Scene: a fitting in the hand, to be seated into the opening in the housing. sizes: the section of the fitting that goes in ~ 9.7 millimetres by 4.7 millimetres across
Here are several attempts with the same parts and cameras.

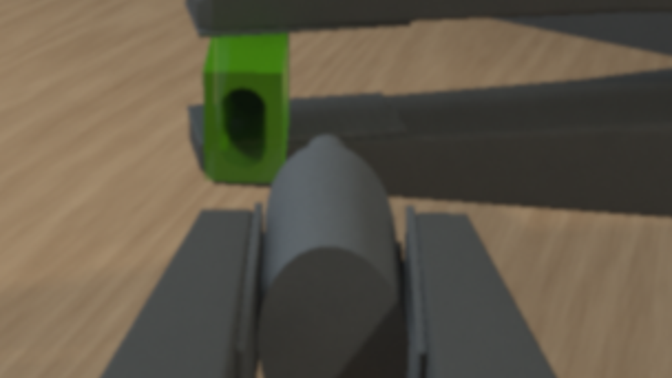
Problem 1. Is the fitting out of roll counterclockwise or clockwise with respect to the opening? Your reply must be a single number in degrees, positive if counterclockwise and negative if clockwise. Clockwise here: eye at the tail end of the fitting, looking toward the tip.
7
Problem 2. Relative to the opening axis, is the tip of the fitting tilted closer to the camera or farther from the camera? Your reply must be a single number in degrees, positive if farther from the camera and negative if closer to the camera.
0
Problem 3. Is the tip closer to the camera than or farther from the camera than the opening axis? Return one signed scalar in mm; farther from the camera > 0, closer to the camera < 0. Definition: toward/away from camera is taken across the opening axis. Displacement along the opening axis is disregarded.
0.4
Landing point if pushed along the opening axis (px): (329, 138)

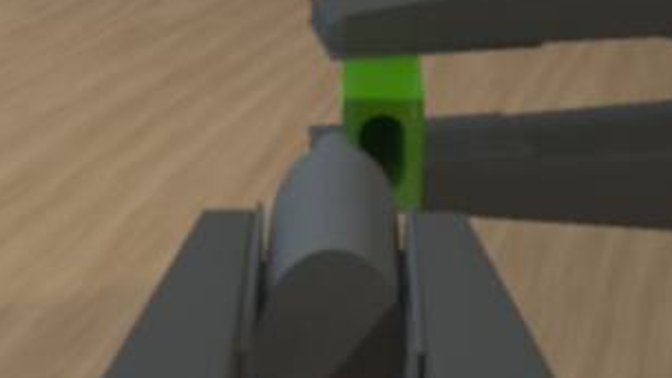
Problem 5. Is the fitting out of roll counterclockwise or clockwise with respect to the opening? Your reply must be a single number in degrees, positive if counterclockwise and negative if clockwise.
0
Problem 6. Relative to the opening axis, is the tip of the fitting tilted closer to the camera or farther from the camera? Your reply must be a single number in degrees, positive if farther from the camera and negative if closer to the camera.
0
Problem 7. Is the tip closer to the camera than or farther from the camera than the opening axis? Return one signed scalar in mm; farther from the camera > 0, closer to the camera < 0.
-0.1
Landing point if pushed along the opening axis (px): (335, 154)
